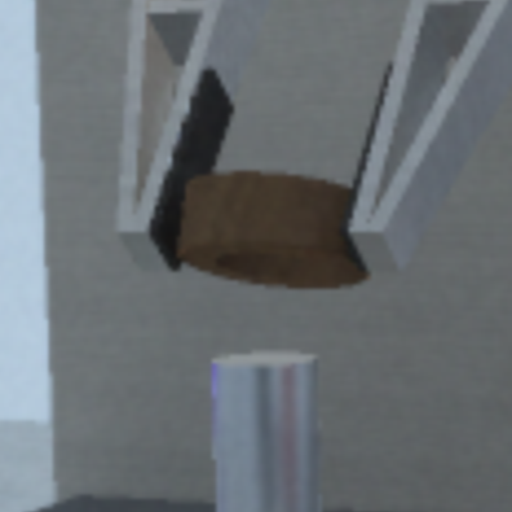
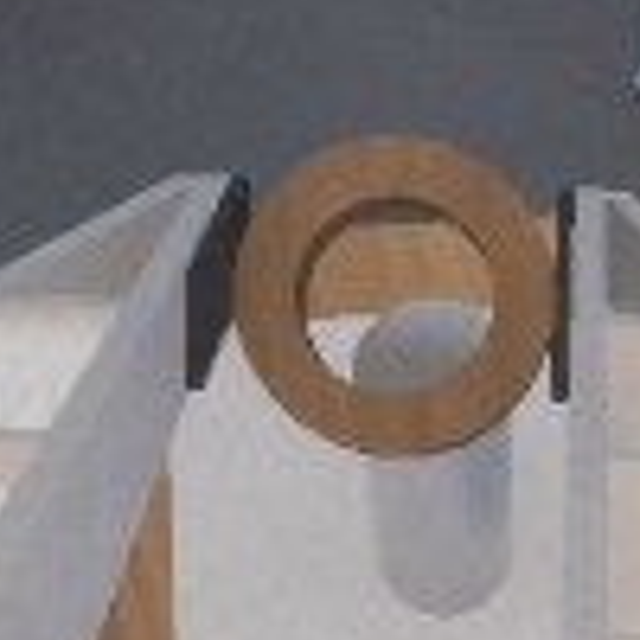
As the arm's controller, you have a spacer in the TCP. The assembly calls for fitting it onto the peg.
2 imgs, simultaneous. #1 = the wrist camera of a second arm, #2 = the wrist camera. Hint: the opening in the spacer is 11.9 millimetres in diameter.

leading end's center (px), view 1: (274, 267)
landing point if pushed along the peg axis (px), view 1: (277, 359)
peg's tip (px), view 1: (264, 359)
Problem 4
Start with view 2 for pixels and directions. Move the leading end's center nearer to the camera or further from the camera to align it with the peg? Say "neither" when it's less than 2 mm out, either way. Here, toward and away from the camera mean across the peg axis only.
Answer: neither
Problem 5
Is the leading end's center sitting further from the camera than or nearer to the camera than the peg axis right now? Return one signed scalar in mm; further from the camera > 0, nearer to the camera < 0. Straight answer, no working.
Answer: 0
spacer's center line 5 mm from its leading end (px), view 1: (279, 218)
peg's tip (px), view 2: (431, 370)
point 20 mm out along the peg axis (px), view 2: (420, 235)
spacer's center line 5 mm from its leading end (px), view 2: (396, 298)
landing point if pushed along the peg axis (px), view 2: (407, 366)
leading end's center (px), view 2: (401, 306)
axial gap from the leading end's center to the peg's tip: 9 mm
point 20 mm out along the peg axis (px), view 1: (257, 160)
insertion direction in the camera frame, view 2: [-0.08, 0.38, 0.92]
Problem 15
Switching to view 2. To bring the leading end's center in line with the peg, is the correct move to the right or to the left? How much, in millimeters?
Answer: right, 2 mm
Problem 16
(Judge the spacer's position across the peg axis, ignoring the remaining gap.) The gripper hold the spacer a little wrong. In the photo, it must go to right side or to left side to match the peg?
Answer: Right side
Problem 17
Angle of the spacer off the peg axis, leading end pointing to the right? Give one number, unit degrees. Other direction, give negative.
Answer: 3
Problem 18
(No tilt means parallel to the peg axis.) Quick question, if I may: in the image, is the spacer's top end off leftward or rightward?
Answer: It is off 3° leftward.
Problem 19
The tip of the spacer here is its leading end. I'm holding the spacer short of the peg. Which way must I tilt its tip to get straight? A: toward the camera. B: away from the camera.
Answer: A
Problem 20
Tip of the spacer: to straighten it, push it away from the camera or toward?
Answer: Toward
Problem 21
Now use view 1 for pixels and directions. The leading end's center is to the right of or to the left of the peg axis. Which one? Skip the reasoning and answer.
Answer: right
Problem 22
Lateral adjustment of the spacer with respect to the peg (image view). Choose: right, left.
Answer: Left
